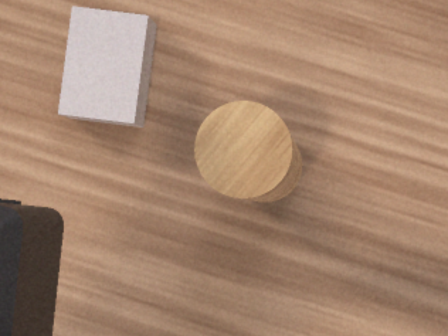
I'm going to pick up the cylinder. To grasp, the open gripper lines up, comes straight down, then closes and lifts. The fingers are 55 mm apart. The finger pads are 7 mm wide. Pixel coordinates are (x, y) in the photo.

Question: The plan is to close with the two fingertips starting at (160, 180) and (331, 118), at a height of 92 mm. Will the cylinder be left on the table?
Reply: No
